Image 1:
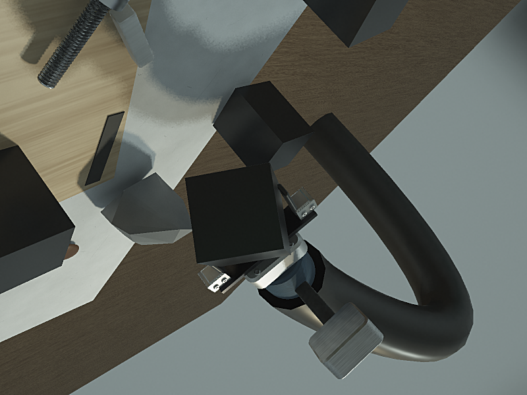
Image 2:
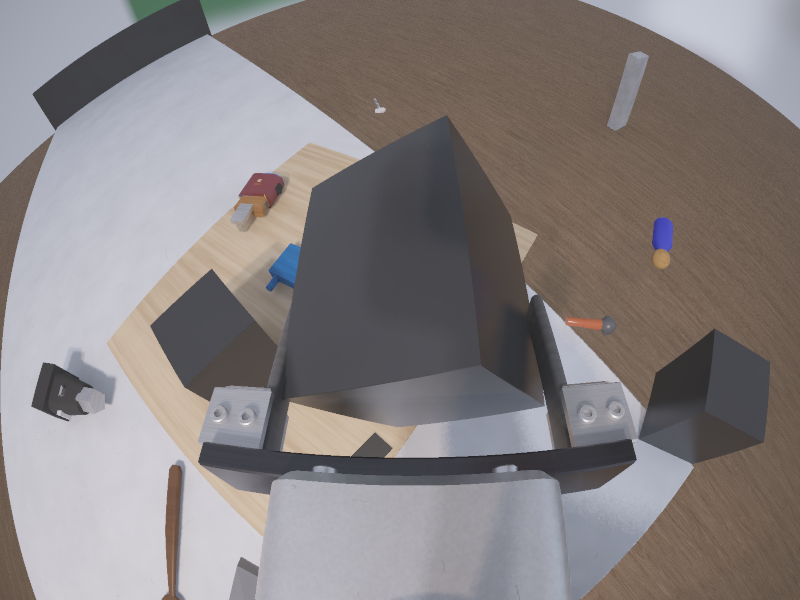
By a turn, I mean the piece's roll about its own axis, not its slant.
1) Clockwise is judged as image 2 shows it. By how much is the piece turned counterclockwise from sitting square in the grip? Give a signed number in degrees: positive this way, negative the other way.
30

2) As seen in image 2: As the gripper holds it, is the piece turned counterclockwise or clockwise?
Counterclockwise

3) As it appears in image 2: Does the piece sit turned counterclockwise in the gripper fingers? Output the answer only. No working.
Yes

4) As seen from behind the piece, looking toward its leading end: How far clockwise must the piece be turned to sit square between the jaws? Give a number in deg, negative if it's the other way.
30
